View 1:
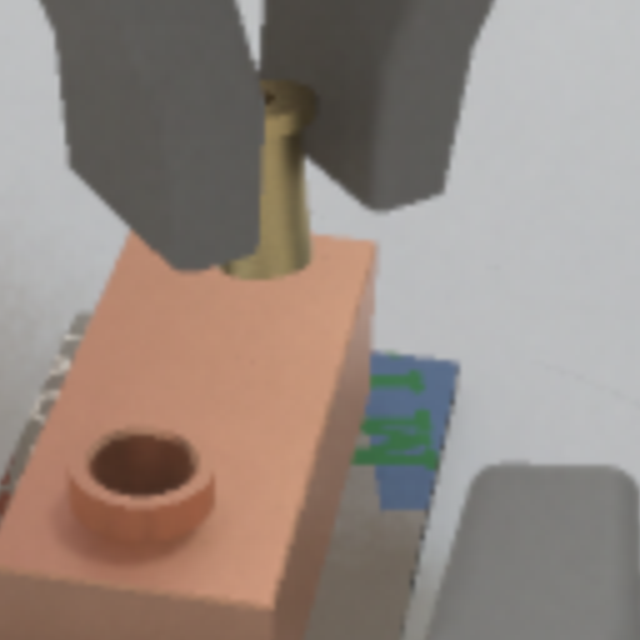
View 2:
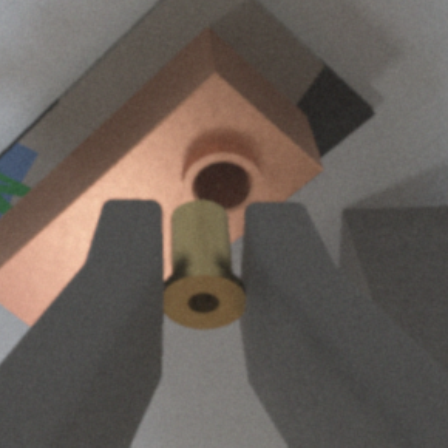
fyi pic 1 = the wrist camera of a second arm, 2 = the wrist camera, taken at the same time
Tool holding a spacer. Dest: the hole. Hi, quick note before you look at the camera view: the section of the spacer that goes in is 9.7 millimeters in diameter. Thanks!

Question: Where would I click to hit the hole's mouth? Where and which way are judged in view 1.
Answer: (142, 461)
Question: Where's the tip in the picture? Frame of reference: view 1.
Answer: (265, 261)
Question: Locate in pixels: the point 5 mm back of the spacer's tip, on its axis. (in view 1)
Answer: (261, 215)
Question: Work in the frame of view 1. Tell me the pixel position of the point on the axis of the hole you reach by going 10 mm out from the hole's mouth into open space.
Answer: (143, 387)
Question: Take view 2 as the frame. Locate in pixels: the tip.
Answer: (199, 220)
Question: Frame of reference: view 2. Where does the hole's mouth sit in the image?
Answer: (222, 187)
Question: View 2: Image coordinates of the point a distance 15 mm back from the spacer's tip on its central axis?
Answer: (202, 290)
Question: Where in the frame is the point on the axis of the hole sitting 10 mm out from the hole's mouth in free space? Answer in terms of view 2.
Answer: (226, 215)
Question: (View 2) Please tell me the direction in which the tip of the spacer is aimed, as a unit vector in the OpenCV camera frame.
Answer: [0.08, -0.63, 0.78]
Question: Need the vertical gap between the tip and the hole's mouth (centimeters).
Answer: 3.10 cm
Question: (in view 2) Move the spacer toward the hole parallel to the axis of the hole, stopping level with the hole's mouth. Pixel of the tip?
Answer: (191, 132)
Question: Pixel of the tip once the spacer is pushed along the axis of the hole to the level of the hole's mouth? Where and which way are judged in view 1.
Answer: (256, 503)
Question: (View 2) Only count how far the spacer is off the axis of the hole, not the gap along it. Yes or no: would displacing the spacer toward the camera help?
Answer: No
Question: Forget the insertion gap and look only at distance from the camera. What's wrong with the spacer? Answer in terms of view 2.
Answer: Too close to the camera.
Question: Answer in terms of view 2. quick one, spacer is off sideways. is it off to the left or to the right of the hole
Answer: to the left
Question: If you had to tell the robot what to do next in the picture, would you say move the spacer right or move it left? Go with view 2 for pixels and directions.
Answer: I'd say move it right.
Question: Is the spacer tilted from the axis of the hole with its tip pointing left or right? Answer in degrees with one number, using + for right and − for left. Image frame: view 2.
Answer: 2
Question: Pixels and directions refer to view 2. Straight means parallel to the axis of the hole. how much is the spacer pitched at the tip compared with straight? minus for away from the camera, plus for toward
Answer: +13°
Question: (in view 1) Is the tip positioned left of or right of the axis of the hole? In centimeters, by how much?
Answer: Right, 1.25 cm
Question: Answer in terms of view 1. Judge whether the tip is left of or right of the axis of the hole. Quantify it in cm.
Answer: Right, 1.25 cm
